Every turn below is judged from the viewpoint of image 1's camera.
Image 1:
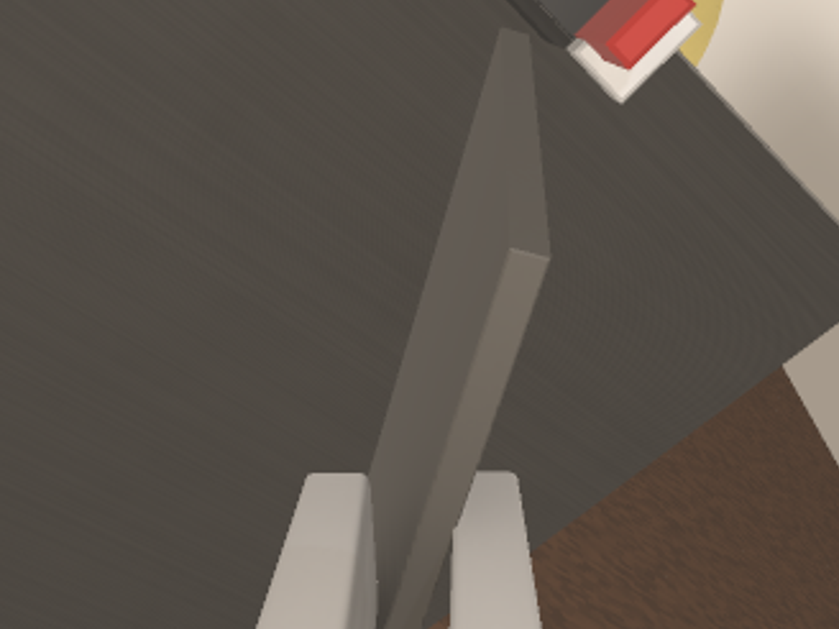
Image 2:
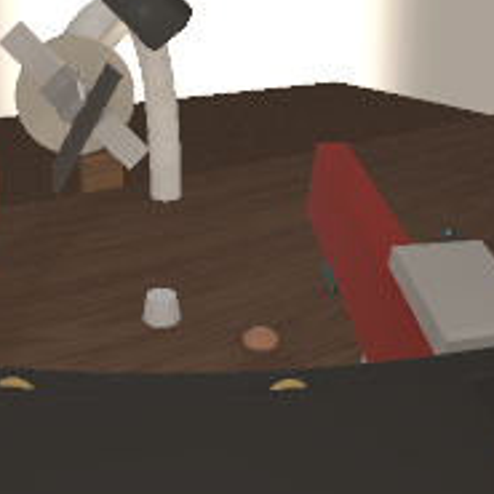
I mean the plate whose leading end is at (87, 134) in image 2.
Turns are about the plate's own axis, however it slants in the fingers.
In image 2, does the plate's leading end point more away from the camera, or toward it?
toward
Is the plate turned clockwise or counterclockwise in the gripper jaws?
clockwise
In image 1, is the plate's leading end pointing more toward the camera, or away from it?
away
